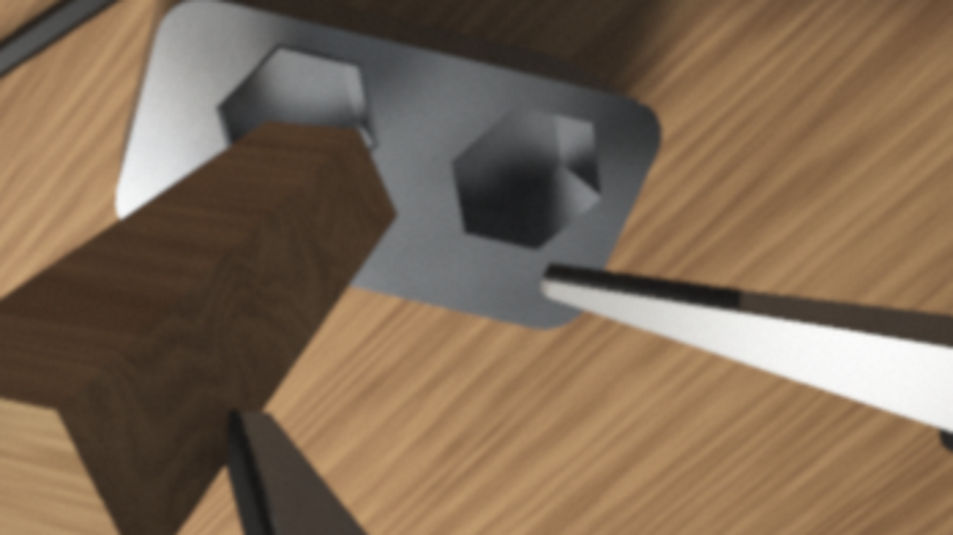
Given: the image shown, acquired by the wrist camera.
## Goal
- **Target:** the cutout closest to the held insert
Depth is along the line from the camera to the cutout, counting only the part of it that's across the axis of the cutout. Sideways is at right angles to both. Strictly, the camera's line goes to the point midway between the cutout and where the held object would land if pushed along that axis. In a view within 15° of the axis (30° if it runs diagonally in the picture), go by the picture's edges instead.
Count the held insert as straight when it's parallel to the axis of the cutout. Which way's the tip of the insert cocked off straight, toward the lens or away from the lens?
Away
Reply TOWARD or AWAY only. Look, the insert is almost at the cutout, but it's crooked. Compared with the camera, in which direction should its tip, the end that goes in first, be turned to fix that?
TOWARD
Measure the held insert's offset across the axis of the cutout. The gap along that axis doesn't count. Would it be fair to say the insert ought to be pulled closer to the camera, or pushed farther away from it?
pulled
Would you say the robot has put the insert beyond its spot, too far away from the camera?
Yes
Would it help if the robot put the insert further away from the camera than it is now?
No
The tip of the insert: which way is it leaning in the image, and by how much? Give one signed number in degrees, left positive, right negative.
-17°
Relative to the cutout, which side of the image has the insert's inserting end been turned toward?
Right
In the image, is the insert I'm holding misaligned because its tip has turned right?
Yes
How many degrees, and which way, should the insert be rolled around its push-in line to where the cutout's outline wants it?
12° clockwise.
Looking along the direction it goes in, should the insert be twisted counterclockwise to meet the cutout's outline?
No.
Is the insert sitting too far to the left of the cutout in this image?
Yes
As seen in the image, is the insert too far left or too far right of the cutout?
Too far left
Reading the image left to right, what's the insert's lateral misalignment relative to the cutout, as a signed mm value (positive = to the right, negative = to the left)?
-4 mm
